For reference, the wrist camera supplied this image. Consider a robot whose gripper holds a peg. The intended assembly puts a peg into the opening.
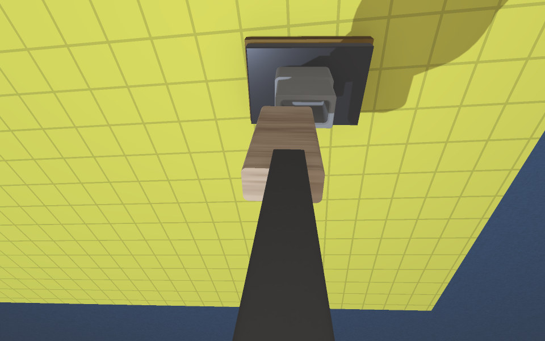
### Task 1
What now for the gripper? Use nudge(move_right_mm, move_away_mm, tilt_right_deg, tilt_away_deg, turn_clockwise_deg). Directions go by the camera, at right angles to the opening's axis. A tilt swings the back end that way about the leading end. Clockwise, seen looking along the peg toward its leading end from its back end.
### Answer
nudge(12.0, 2.6, 0, 6, 0)

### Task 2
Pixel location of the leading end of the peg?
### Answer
(286, 118)

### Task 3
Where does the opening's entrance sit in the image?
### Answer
(304, 112)

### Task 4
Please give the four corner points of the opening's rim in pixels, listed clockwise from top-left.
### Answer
(281, 101), (330, 101), (327, 123), (281, 123)

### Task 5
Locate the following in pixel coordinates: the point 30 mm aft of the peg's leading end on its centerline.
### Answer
(285, 138)

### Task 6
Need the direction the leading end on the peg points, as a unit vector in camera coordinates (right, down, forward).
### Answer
[0.07, -0.53, 0.85]

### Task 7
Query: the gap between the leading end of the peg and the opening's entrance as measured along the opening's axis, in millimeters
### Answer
12.6 mm

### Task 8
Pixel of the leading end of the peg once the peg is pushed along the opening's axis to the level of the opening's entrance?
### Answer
(286, 109)

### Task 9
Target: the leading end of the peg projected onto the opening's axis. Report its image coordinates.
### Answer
(305, 121)
